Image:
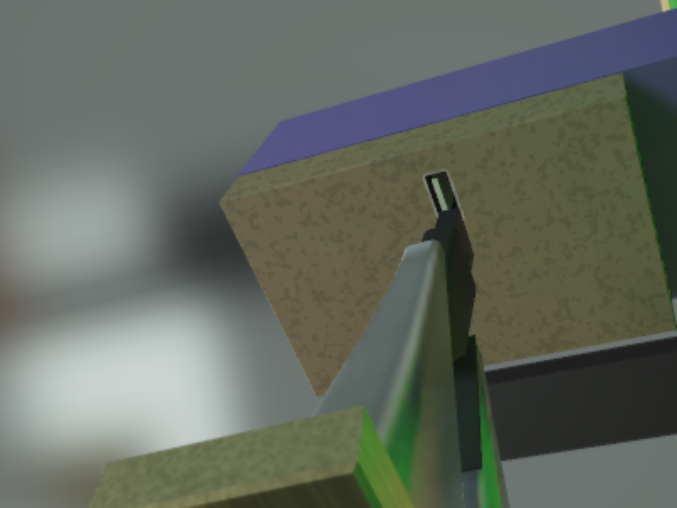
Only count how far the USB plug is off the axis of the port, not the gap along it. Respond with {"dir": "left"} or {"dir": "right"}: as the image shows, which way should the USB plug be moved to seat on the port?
{"dir": "left"}
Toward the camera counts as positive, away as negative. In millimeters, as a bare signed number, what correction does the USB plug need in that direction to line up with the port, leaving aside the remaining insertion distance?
-2.1
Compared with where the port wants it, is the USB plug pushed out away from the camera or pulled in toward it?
Pulled in
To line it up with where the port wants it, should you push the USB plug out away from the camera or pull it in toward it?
Push out
